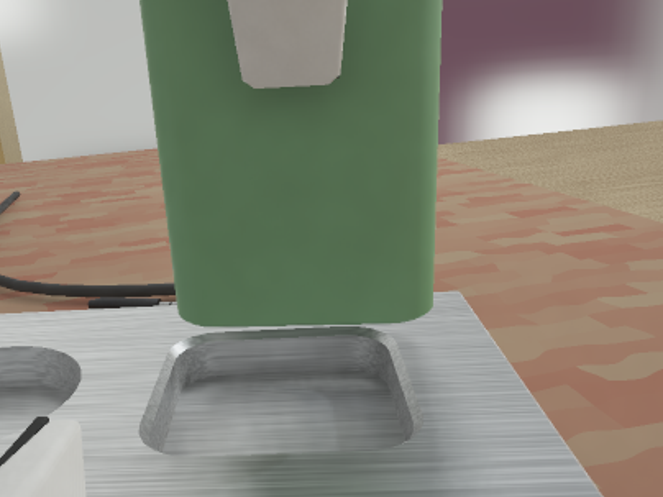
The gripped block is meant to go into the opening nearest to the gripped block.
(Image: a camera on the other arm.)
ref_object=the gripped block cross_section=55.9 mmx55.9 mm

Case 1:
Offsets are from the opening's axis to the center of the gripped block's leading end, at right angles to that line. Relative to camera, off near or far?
Far
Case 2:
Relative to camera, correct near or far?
Near
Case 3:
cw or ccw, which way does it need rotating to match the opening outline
ccw
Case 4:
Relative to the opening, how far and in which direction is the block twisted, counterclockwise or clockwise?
It's twisted 4° clockwise.
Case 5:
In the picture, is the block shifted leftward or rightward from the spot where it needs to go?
It's shifted rightward.
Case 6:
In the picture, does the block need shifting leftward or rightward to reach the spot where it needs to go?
It needs shifting leftward.
